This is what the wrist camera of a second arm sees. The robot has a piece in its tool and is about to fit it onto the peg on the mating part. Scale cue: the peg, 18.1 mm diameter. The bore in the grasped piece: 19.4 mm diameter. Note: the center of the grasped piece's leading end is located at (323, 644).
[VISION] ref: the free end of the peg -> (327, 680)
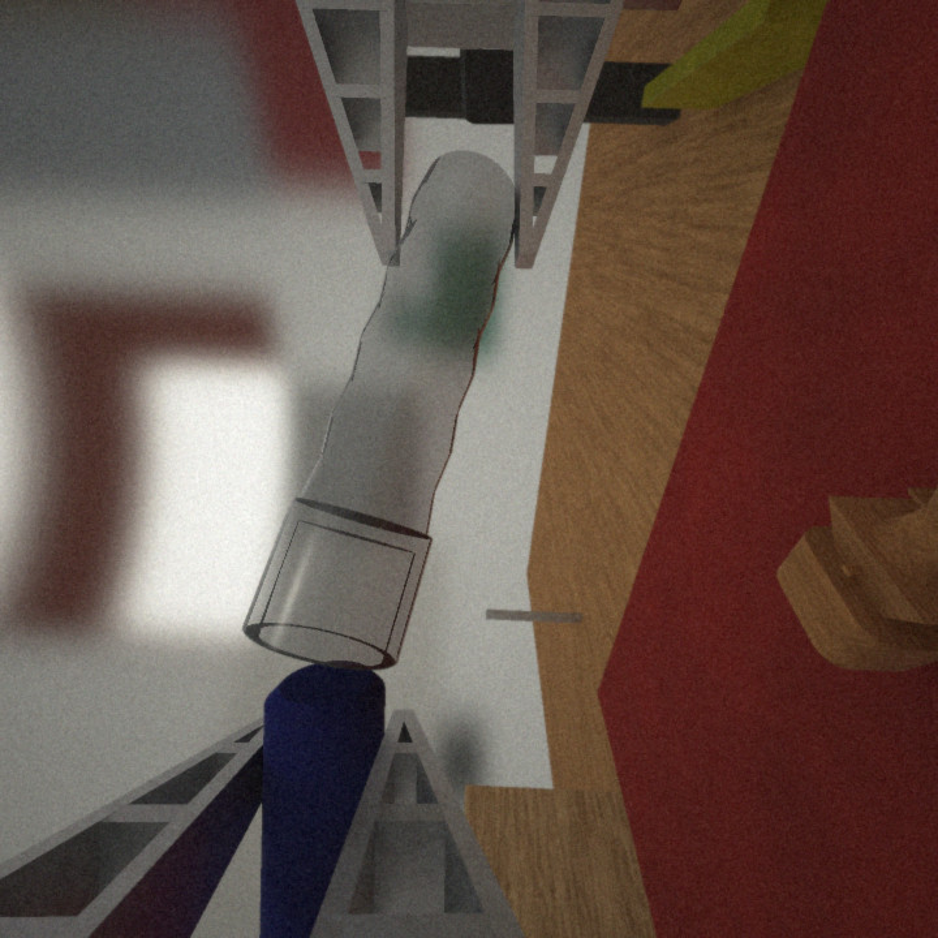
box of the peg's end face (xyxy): [278, 660, 372, 704]
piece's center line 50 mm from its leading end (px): (417, 361)
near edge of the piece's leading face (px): (326, 666)
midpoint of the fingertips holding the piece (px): (457, 259)
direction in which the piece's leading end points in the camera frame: [-0.26, 0.93, -0.25]
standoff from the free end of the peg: 6.7 mm
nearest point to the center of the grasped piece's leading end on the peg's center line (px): (328, 637)
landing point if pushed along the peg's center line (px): (322, 688)
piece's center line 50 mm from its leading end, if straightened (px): (328, 320)
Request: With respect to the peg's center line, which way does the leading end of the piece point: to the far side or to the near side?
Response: near side
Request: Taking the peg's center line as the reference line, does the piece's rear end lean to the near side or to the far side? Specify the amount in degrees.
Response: far side, 9°
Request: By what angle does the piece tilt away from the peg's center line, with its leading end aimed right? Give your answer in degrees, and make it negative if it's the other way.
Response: -18
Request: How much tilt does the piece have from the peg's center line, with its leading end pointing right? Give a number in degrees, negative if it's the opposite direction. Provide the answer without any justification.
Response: -18
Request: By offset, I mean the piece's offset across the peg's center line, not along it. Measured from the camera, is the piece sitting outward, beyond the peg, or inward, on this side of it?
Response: Inward
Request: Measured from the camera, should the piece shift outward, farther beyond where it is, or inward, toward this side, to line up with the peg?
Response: Outward
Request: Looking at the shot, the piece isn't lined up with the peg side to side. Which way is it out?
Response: Left
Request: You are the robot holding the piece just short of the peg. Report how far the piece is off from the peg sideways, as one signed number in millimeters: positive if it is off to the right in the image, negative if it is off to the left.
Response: -0.8 mm
